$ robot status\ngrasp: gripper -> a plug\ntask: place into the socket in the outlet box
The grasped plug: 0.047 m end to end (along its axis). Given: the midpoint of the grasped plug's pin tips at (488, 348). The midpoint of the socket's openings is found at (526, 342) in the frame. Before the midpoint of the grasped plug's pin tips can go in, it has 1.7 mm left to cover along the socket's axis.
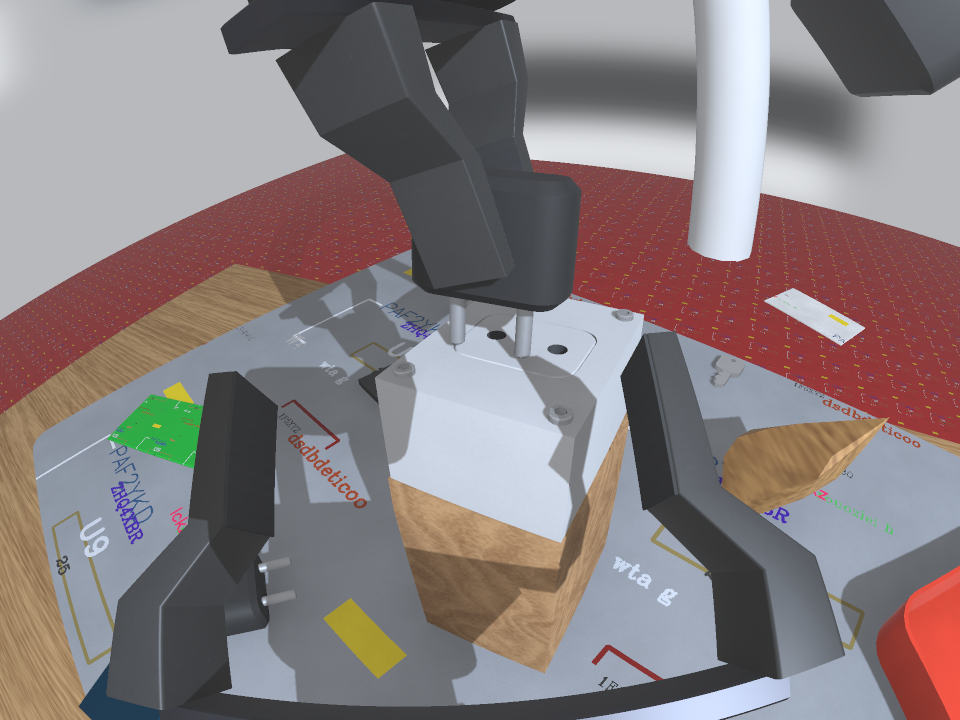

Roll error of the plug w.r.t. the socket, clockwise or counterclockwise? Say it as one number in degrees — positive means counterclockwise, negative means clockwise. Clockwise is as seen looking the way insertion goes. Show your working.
Across its tip, its midline runs from (450, 340) to (529, 357)
Matched to the socket, that would run from (452, 338) to (528, 358)
So it's rolled about 6° counterclockwise
Answer: +6
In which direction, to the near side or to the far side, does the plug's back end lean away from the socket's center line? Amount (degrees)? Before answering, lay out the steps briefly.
Tip at (488, 348)
30 mm back along its center line: (492, 240)
If it were straight, that would be at (487, 242)
The difference has a component of 1.8 px to the far side
At about 1.19 px/mm, that's 1.8 / 1.19 = 1.5 mm
Its back end leans asin(1.5 / 30) = 3° that way, so its tip points to the near side
Answer: far side, 3°
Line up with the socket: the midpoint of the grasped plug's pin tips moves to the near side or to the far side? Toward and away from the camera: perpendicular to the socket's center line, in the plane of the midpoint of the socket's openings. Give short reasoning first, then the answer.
Tip at (488, 348), socket at (526, 342)
Gap along the axis ≈ 1.7 mm
Pushed straight in, it lands at (489, 353)
Its miss has a component of 12.2 px to the near side
Scale that way ≈ 1.74 px/mm
Offset = 12.2 / 1.74 = 7.0 mm
Answer: far side
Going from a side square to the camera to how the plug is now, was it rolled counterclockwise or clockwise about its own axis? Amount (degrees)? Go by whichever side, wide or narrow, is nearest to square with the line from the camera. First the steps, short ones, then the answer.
Across its tip, its midline runs from (450, 340) to (529, 357)
Square to the camera, that would run from (446, 346) to (531, 350)
So it's rolled about 21° clockwise
Answer: clockwise, 21°
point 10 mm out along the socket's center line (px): (527, 310)
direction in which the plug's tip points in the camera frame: [-0.03, 0.88, 0.47]
